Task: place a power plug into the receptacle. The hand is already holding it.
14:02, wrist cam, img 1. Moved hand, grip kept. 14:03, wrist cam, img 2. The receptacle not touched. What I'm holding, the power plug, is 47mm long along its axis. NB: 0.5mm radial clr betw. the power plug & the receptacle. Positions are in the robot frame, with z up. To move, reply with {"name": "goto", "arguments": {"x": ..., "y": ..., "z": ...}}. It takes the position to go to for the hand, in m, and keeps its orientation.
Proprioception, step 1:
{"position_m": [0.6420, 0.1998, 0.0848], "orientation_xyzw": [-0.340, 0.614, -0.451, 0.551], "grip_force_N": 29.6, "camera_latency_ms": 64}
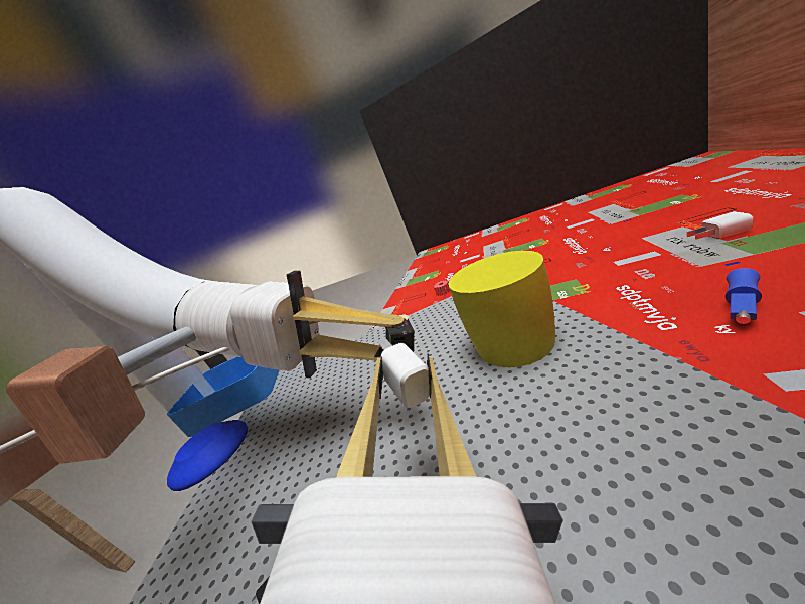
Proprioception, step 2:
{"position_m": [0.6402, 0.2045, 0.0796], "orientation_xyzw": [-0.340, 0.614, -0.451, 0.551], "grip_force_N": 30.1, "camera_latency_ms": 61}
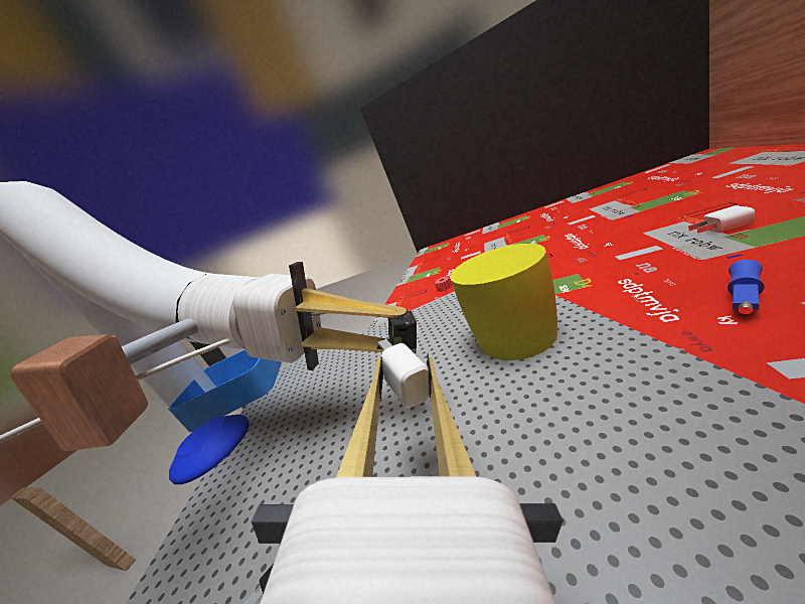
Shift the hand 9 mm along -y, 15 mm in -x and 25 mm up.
{"name": "goto", "arguments": {"x": 0.6252, "y": 0.1955, "z": 0.1046}}
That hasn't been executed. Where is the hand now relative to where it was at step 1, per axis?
[-0.0018, 0.0047, -0.0052]
